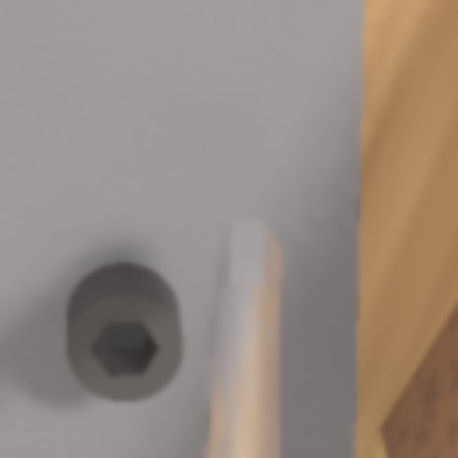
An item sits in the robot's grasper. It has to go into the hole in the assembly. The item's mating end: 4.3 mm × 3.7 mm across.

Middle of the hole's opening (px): [125, 349]
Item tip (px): [248, 244]
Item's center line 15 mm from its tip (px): [245, 347]
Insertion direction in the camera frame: [-0.04, -0.37, 0.93]
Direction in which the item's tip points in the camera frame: [0.04, -0.43, 0.90]
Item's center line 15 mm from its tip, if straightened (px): [264, 331]
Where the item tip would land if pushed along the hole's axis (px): [243, 217]
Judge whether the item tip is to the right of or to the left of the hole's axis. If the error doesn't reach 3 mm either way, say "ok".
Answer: Right
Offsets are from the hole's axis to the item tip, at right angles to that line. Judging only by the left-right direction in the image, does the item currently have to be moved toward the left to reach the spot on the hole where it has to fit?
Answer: Yes
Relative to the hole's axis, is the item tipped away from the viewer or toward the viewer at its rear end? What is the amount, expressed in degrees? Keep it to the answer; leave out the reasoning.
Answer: 4 degrees away
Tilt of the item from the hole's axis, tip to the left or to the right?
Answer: Right
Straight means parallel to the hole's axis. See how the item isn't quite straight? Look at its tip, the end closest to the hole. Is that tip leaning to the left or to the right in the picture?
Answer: Right
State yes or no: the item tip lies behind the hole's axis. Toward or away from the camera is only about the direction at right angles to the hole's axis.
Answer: No
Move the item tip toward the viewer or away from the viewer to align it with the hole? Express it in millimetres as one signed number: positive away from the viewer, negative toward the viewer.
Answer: 9
